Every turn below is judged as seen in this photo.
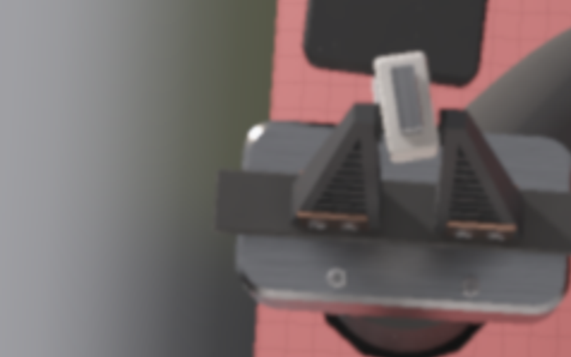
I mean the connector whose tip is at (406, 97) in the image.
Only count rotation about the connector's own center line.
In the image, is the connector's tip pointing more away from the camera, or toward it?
toward
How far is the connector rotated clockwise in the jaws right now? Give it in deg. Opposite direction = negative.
-12
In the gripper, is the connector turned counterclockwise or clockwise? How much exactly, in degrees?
12° counterclockwise
